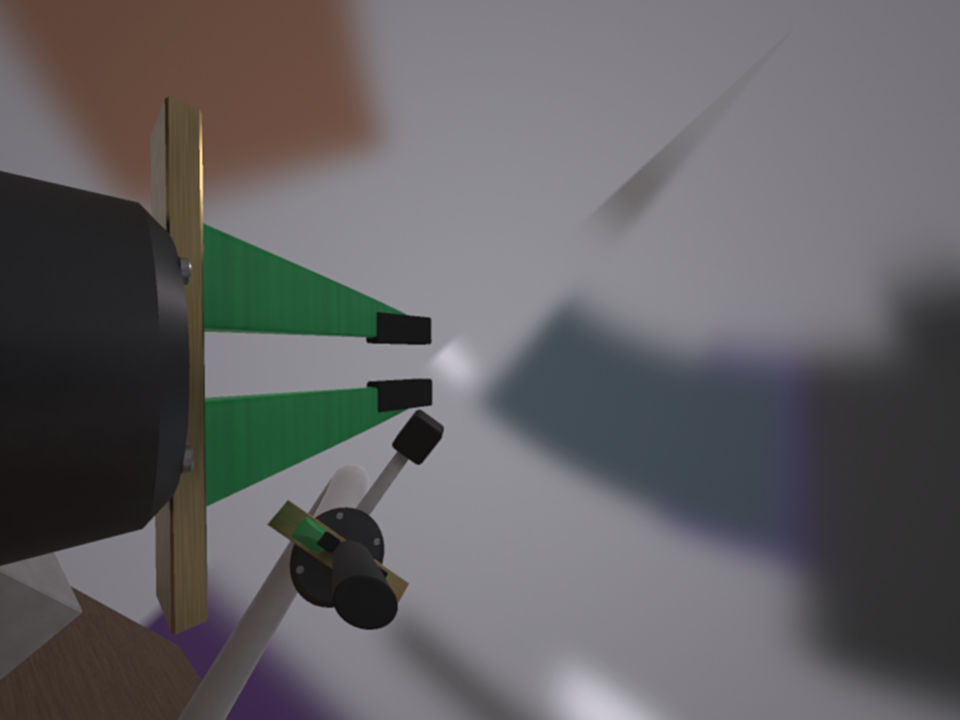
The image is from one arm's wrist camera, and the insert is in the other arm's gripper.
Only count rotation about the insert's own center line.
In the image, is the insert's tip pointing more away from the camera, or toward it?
toward

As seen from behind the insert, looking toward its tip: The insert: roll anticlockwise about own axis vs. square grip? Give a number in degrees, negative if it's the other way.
-9.0
